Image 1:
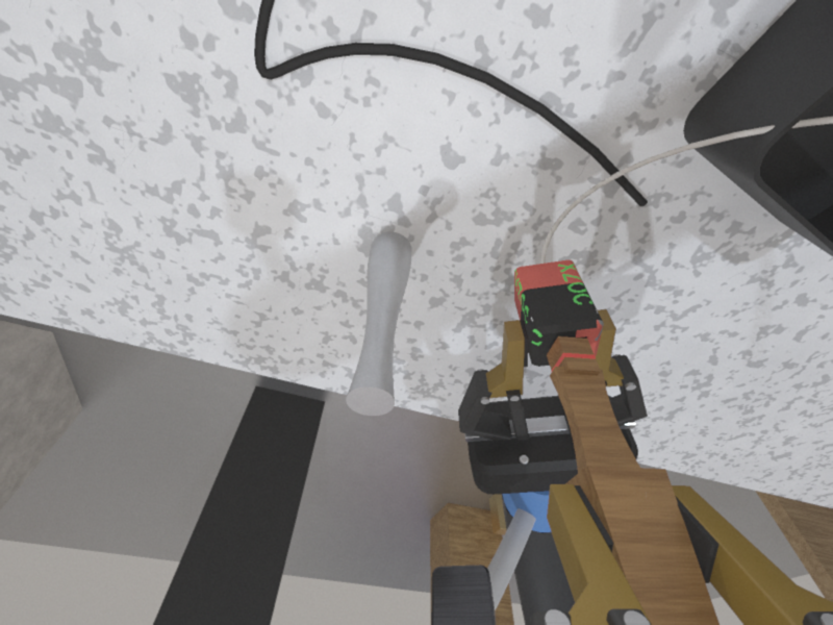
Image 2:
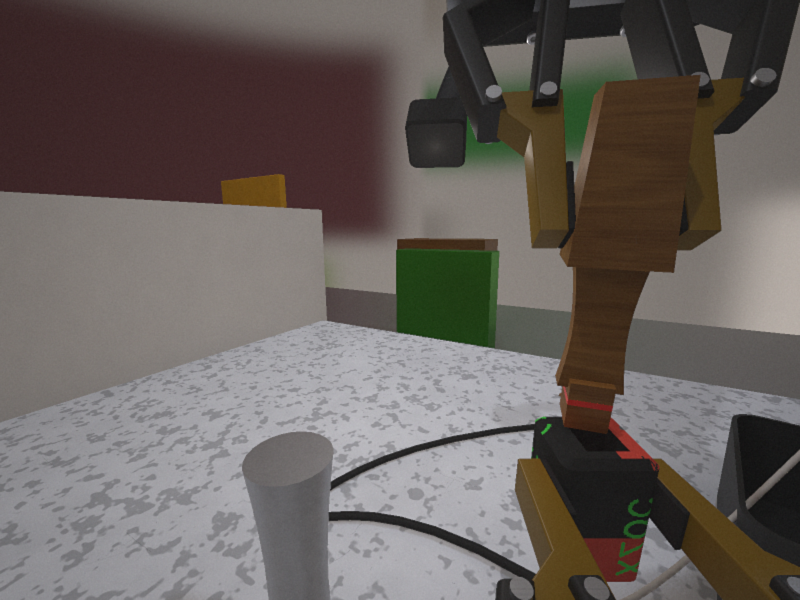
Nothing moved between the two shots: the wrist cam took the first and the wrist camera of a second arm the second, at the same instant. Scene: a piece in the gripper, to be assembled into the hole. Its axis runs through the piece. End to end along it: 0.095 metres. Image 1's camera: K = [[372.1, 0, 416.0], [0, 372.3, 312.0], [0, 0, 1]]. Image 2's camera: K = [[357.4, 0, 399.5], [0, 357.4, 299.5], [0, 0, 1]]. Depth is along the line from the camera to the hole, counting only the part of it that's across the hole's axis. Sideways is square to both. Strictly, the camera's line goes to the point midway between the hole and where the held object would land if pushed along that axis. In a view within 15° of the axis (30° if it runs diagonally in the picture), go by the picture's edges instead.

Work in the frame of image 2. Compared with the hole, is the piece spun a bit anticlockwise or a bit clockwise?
clockwise
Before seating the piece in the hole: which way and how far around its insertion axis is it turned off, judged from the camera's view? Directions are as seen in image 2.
clockwise 17°
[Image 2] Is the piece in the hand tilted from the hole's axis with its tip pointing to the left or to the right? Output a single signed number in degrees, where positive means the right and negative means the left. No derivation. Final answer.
-2
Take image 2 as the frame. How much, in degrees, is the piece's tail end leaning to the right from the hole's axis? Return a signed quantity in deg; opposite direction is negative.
+2
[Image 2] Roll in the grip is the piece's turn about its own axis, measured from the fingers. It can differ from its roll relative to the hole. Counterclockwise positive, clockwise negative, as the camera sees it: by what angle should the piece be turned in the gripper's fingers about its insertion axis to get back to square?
7°
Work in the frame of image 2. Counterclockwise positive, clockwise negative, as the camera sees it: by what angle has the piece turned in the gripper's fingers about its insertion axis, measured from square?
-7°
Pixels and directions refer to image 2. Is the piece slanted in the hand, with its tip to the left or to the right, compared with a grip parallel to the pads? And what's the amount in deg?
1 deg left
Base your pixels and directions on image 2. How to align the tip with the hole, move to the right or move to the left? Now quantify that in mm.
5 mm right
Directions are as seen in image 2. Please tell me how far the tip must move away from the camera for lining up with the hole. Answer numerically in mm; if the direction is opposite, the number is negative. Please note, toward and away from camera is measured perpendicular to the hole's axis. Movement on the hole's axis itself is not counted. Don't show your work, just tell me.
-3
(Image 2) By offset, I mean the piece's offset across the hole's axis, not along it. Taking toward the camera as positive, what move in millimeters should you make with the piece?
3 mm
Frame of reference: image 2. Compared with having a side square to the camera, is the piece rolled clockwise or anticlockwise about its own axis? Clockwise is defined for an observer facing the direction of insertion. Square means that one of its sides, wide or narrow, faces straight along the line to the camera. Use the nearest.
anticlockwise
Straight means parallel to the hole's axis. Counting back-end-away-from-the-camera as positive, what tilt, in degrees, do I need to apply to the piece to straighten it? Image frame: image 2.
3 degrees
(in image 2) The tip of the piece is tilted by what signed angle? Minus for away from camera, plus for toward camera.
-3°
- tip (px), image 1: (566, 346)
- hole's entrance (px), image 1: (569, 349)
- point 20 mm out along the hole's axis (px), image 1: (585, 389)
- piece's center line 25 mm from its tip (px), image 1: (585, 402)
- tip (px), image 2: (581, 419)
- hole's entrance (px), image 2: (597, 437)
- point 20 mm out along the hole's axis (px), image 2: (607, 377)
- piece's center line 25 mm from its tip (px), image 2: (594, 348)
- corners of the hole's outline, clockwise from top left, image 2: (567, 424), (606, 424), (631, 450), (587, 450)
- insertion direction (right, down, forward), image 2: [0.00, 0.97, 0.25]
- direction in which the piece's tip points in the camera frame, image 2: [0.00, 0.95, 0.31]
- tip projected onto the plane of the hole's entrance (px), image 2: (580, 426)
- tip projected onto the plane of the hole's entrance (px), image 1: (564, 341)
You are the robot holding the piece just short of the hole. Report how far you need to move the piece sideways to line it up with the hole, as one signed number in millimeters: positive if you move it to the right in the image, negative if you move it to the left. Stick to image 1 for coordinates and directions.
+1 mm
